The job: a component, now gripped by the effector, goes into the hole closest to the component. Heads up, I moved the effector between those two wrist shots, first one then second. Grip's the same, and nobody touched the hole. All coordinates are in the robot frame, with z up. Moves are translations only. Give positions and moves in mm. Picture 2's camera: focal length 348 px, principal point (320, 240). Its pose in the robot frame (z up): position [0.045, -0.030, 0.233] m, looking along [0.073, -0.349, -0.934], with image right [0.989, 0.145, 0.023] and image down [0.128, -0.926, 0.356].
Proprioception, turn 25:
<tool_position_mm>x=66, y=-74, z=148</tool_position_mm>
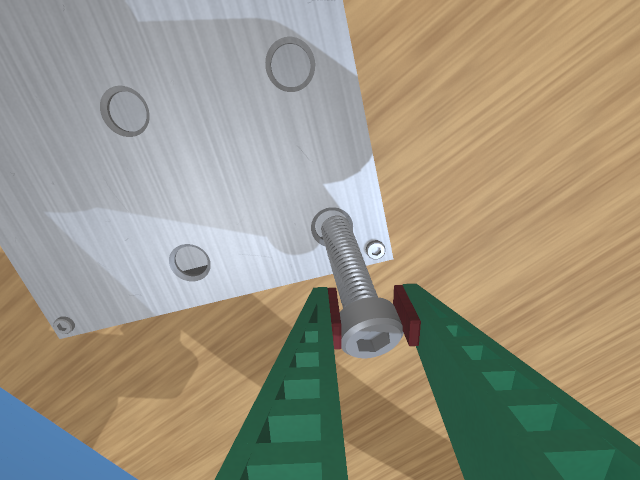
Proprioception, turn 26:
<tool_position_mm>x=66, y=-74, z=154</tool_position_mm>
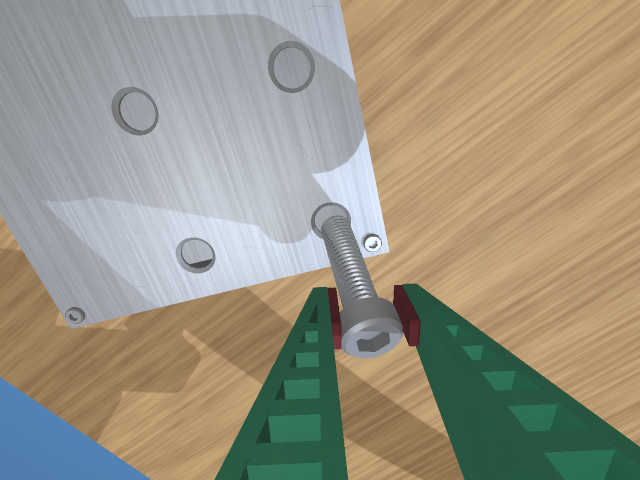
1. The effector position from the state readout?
x=66, y=-74, z=154
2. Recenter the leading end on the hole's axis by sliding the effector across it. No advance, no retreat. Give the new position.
x=65, y=-75, z=154
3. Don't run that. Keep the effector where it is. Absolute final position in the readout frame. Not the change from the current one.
x=66, y=-74, z=154
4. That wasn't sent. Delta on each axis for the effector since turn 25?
x=0, y=0, z=6
